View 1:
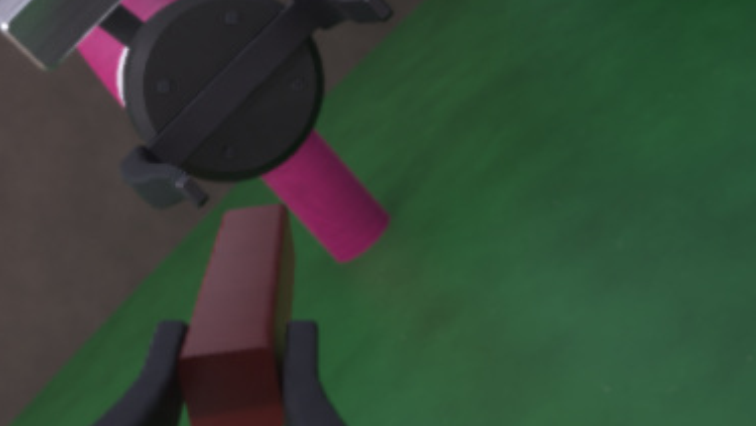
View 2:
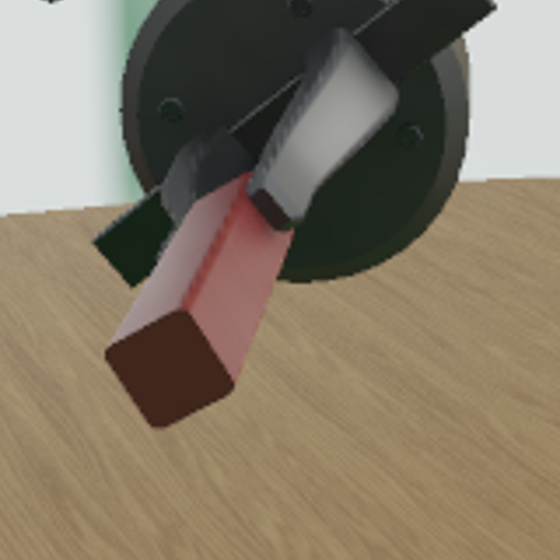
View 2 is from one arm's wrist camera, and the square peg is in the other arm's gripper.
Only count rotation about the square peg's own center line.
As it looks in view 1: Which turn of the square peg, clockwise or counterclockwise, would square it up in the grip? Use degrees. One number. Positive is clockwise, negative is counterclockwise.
8
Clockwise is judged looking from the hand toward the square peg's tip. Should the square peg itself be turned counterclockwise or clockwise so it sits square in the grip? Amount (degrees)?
Clockwise, 8°
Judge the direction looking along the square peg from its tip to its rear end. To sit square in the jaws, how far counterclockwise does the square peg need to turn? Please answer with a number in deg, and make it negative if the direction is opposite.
8
